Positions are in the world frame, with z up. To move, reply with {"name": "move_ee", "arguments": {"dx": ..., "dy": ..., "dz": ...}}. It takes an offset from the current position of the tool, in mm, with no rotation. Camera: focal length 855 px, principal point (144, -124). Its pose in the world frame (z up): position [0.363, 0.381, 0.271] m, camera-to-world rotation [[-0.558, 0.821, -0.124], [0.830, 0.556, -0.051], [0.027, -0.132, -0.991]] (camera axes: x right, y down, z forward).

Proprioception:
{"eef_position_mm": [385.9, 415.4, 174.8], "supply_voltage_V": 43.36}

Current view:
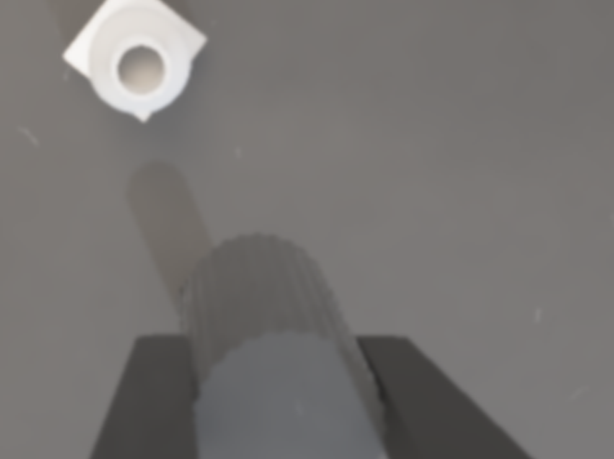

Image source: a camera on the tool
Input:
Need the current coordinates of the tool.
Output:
[385.9, 415.4, 174.8]

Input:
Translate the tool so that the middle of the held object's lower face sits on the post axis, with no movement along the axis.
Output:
{"name": "move_ee", "arguments": {"dx": -10.6, "dy": -21.6, "dz": 0.0}}

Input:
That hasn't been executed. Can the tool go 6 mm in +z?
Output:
{"name": "move_ee", "arguments": {"dx": 0.0, "dy": 0.0, "dz": 6.0}}

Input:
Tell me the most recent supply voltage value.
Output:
43.36 V
